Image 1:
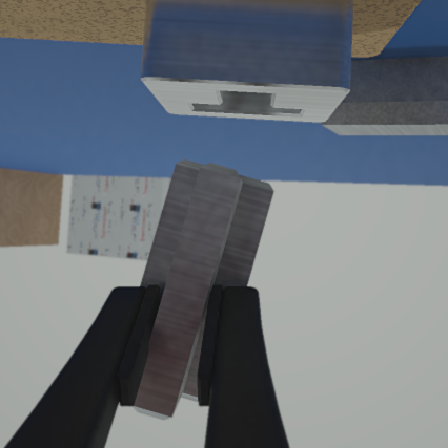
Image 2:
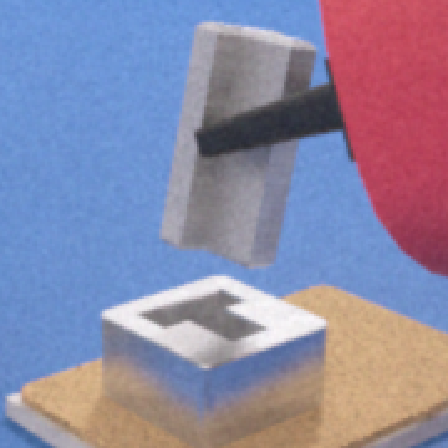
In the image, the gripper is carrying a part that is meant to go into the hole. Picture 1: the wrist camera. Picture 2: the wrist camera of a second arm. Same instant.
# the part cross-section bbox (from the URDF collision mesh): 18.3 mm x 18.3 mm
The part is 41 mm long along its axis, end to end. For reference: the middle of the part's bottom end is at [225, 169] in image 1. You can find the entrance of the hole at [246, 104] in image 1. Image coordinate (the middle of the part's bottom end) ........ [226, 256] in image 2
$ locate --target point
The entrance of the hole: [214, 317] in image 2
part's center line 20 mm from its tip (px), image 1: [193, 280]
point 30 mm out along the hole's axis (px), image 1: [236, 276]
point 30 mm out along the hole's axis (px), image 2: [217, 164]
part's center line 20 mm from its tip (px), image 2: [246, 150]
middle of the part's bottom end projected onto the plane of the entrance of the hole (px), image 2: [225, 313]
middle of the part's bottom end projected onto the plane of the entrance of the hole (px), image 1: [229, 103]

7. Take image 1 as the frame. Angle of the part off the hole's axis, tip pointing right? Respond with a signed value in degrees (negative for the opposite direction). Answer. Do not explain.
12.8

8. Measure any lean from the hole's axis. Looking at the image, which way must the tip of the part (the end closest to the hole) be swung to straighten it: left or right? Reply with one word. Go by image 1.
left

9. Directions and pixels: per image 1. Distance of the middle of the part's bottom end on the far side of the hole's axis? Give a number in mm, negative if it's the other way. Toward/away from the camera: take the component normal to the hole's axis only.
0.2

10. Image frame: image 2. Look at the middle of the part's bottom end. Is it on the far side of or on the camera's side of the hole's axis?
far side
